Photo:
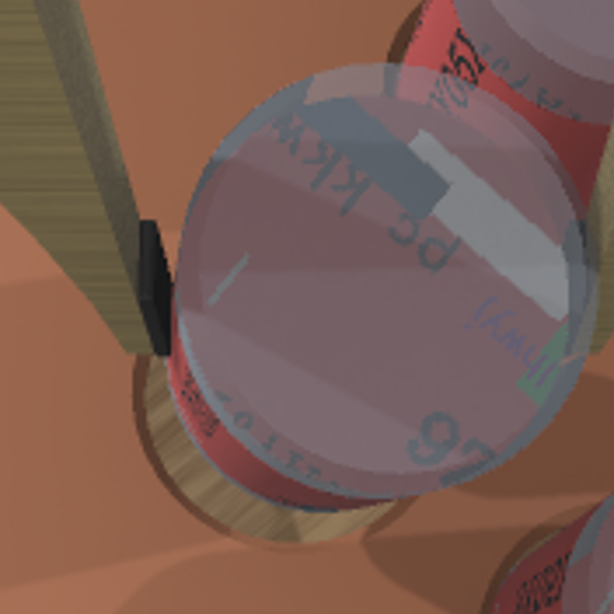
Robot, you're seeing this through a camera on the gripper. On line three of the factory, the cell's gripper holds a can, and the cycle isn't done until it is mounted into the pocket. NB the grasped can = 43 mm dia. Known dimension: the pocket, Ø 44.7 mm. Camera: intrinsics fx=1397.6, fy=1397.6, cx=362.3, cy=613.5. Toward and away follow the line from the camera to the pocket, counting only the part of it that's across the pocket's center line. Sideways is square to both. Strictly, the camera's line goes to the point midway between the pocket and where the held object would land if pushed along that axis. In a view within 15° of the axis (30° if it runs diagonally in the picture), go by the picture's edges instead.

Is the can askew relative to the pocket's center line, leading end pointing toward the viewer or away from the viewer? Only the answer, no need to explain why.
Away
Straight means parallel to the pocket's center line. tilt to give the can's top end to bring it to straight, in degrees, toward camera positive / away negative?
-12°
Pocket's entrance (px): (294, 396)
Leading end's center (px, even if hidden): (319, 361)
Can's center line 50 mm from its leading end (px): (380, 294)
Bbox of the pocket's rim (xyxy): [145, 258, 437, 540]
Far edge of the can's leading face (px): (373, 235)
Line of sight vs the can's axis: 11 degrees
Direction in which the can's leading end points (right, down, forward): [-0.16, -0.04, 0.99]
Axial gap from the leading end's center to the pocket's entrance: 15.8 mm
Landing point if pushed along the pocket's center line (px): (303, 397)
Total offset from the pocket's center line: 1.5 mm
